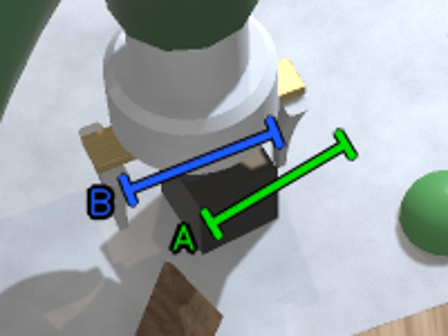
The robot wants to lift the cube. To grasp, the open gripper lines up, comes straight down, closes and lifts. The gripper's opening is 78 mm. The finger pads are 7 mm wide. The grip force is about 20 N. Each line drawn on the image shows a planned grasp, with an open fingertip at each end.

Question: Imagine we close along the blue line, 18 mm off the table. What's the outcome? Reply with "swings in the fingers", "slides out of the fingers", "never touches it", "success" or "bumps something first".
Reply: success
